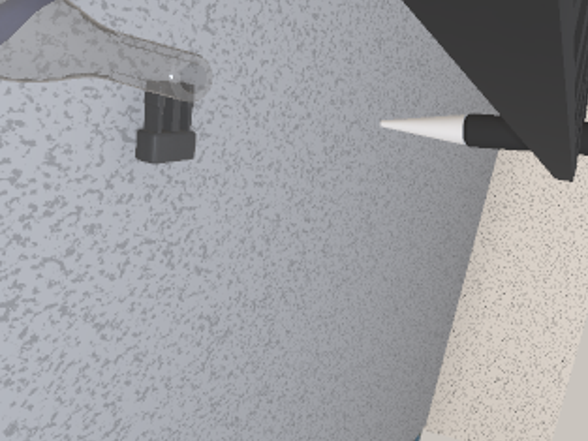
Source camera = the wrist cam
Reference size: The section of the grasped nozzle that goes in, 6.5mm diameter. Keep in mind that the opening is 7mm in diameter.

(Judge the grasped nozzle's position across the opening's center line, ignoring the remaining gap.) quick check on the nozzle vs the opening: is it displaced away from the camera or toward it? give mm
toward the camera, 7.2 mm

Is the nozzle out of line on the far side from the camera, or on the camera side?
On the camera side, 7.2 mm.

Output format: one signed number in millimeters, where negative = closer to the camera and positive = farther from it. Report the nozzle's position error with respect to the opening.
-7.2

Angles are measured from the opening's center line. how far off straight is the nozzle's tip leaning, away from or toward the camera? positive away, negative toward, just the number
-6°

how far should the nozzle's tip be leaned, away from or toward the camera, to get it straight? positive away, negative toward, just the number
+6°

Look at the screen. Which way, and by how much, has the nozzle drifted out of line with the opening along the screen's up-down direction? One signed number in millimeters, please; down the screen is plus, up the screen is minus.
-1.5 mm

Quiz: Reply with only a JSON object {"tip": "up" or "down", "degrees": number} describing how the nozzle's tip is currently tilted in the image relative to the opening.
{"tip": "down", "degrees": 12}

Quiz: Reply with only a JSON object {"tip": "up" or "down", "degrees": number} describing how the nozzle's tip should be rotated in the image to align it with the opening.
{"tip": "up", "degrees": 12}

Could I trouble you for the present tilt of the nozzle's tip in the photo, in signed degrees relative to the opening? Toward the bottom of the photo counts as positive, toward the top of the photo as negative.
+12°
